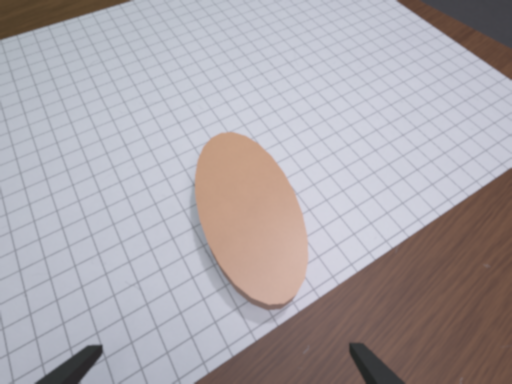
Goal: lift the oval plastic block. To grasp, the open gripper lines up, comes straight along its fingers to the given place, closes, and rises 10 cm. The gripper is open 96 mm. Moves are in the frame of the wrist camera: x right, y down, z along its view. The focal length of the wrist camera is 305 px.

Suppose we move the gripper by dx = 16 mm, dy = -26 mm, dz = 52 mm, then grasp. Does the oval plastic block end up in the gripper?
Yes
